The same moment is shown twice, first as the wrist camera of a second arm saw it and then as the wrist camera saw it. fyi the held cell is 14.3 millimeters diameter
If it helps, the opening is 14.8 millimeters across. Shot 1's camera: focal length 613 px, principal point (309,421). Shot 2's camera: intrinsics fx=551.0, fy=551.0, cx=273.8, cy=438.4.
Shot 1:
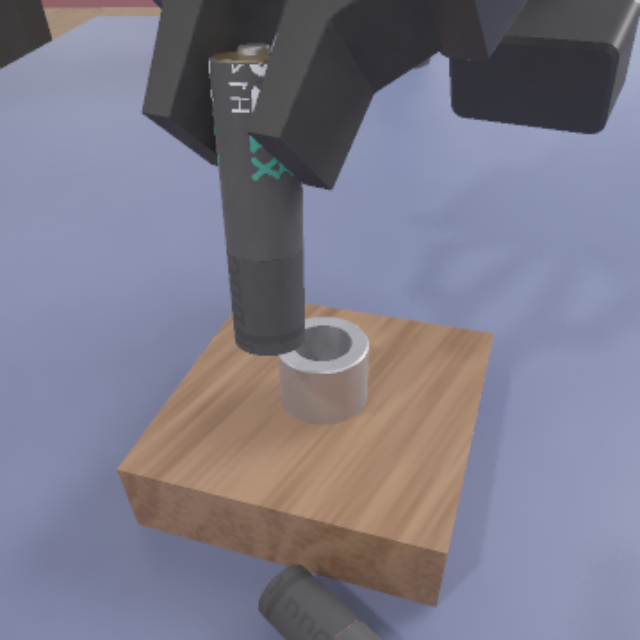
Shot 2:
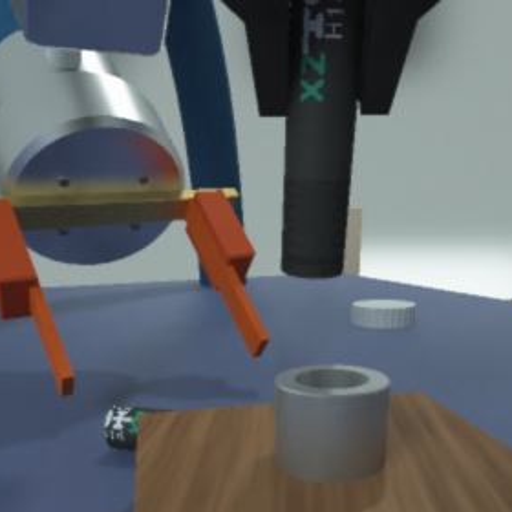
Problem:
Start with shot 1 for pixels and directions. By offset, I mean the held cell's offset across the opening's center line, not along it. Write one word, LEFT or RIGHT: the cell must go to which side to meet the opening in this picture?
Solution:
RIGHT
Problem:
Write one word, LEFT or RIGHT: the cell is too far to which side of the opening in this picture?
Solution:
LEFT
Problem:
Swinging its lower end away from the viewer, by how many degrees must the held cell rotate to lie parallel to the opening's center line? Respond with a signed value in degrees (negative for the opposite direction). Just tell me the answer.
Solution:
7
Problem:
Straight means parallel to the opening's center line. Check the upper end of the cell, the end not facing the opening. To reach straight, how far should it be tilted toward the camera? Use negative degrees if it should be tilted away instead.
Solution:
7°
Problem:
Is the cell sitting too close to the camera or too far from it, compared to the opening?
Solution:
Too close
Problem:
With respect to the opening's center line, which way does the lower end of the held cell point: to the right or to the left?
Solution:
Left
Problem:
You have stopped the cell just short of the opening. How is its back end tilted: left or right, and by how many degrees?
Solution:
Right, 2°
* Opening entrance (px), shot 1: (322,342)
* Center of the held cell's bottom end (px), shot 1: (270,339)
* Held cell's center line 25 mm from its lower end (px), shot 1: (263,216)
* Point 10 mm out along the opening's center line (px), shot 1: (321,309)
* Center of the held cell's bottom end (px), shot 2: (311,272)
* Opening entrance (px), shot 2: (331,378)
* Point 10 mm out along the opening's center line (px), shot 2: (332,328)
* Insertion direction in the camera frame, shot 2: [0.01, 0.93, 0.37]
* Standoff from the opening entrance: 18.3 mm
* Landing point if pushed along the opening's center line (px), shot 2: (310,351)
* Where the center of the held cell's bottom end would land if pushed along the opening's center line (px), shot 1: (277,405)
